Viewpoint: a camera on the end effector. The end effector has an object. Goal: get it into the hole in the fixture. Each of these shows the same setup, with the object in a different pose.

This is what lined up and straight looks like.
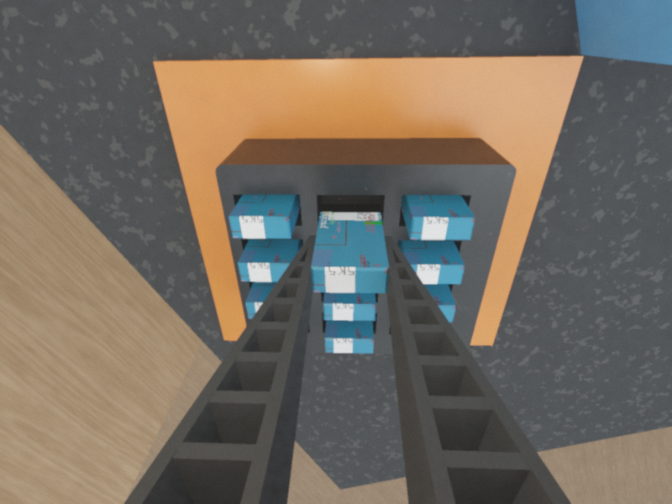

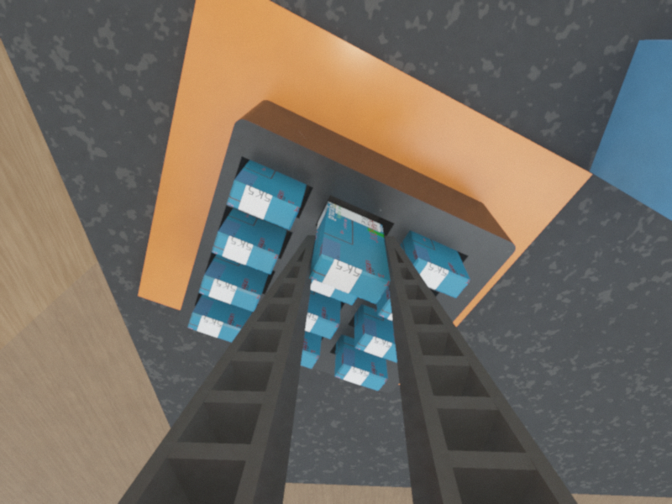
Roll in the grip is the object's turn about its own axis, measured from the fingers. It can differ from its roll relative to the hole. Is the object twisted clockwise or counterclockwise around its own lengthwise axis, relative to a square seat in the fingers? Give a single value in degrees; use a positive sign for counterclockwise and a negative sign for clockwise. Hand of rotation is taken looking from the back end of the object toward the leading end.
-25.4
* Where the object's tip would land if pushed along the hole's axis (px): (350, 222)

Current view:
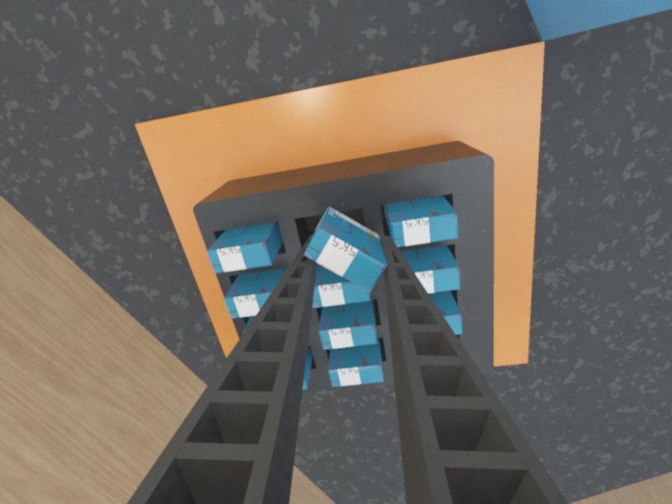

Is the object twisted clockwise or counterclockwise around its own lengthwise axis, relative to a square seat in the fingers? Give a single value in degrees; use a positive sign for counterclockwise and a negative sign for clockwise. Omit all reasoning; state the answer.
-29.8
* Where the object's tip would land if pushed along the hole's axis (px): (348, 228)

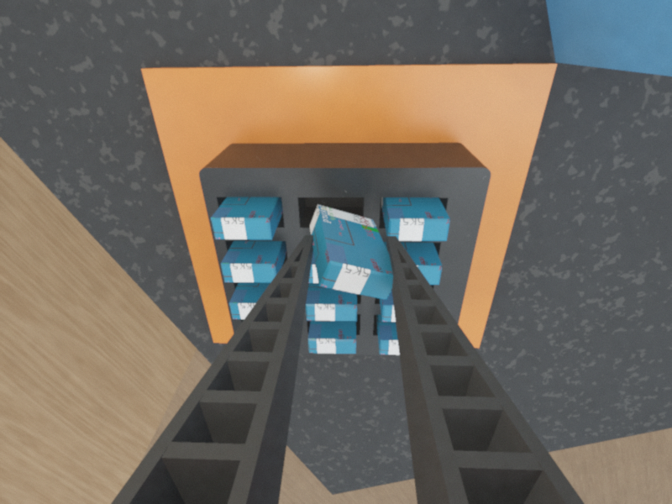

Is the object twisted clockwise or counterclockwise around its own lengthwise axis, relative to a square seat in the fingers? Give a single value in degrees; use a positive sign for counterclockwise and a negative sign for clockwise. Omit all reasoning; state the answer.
-21.3
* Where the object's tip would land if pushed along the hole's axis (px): (342, 208)

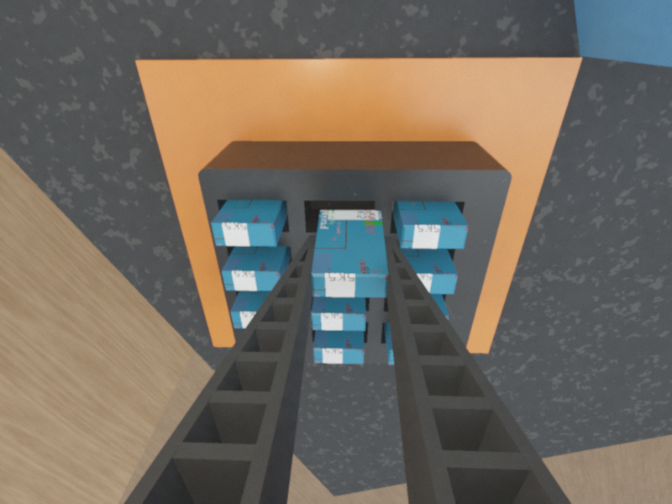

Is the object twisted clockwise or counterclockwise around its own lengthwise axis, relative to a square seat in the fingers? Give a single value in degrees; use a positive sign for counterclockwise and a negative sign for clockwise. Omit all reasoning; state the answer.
0.0
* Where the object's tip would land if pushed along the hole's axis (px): (350, 215)

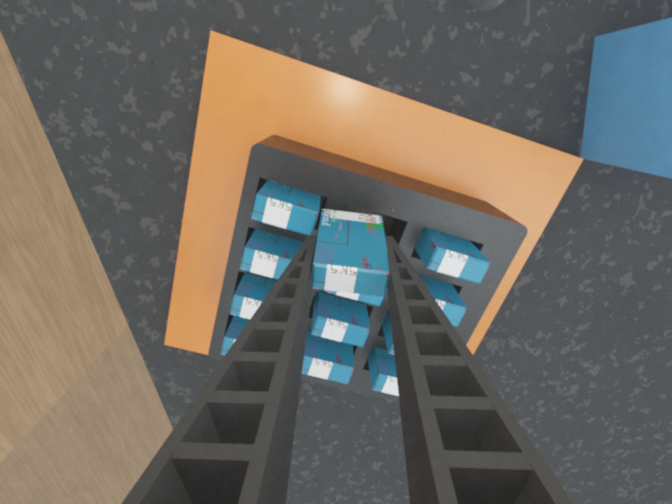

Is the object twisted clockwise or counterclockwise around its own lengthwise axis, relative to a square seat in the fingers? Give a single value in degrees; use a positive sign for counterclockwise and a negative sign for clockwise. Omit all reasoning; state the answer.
-7.3
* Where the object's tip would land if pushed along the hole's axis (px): (349, 217)

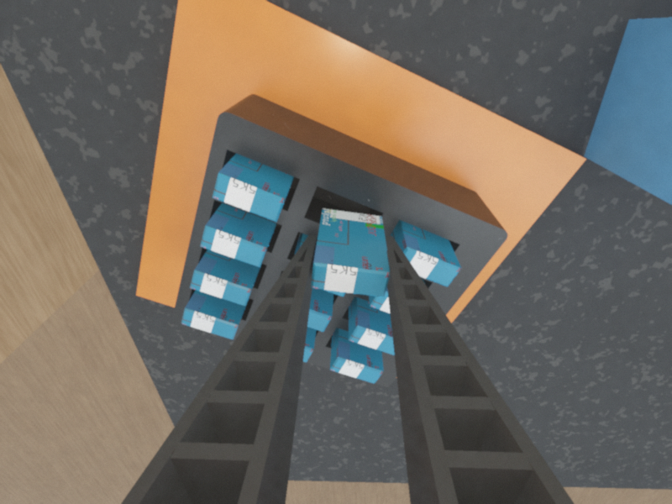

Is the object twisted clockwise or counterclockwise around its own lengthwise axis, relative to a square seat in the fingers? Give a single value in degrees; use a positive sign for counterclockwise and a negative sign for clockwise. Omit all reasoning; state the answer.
-8.2
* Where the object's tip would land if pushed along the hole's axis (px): (350, 221)

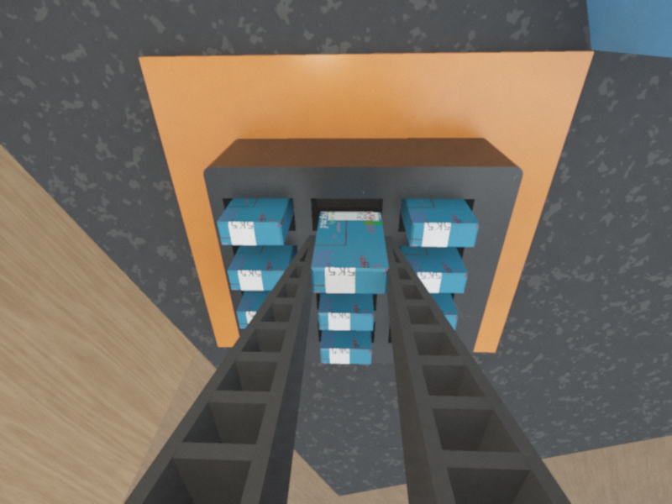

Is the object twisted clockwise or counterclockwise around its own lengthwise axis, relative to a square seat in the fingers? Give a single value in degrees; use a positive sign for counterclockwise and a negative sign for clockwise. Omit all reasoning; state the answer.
0.0
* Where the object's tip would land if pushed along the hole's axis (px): (350, 219)
